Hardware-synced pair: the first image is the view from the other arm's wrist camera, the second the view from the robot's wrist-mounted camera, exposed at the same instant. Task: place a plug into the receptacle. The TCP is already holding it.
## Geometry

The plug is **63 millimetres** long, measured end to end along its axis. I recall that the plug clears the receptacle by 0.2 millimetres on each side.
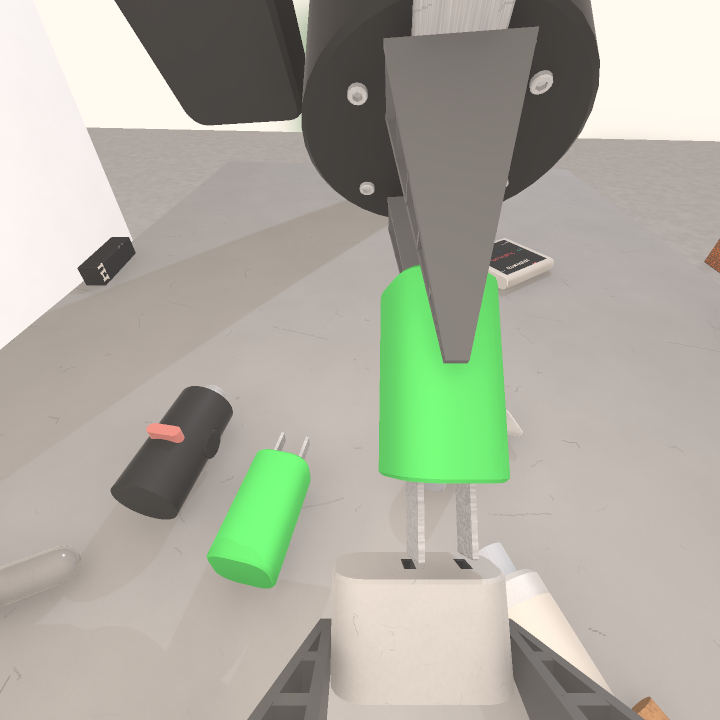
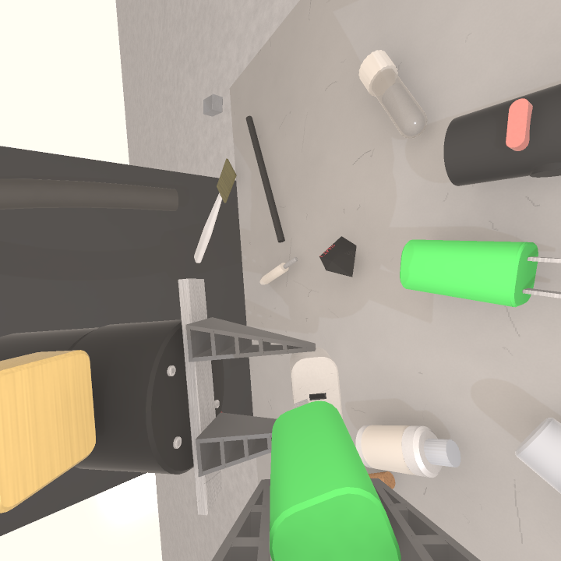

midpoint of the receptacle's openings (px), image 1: (435, 563)
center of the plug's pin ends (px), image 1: (442, 558)
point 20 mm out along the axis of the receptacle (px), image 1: (431, 474)
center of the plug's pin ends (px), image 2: (306, 415)
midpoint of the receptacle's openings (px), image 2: (319, 410)
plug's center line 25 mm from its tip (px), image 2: (313, 449)
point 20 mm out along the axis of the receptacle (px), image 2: (326, 433)
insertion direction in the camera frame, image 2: [-0.01, 0.02, 1.00]
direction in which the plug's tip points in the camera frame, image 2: [-0.01, -0.01, 1.00]
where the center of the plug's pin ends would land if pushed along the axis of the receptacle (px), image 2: (305, 413)
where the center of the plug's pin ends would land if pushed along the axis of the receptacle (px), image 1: (442, 572)
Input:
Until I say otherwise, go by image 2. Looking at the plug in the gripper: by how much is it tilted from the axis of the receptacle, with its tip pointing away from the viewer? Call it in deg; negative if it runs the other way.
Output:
-1.4
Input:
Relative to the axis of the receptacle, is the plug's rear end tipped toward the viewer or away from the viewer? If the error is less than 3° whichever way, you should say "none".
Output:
none
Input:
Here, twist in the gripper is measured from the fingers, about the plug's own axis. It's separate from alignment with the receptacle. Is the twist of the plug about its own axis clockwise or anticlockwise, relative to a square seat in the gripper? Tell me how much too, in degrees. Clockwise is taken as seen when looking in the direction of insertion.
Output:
20.9° anticlockwise
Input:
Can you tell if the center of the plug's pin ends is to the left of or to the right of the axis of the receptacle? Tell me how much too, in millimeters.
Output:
6 mm left
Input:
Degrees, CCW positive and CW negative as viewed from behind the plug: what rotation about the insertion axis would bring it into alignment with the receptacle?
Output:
-15.8°
